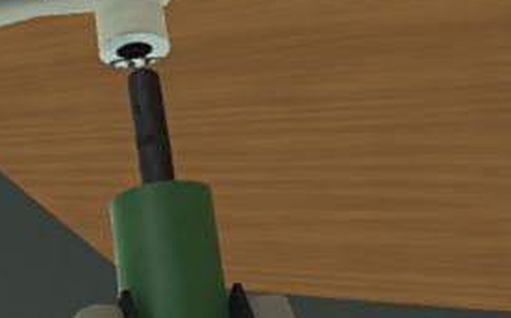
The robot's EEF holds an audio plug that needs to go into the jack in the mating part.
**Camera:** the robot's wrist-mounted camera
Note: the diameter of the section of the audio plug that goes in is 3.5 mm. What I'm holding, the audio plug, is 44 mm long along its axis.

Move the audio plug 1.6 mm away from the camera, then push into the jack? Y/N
Yes. It's already straight, so go ahead.

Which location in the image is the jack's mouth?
(134,50)

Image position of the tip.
(142,73)

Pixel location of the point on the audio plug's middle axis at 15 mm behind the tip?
(162,208)

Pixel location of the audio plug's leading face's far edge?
(142,77)

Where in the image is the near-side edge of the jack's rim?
(133,41)

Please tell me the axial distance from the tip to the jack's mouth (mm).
3.6

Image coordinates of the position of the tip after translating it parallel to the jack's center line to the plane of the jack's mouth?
(138,42)

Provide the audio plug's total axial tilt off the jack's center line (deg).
1
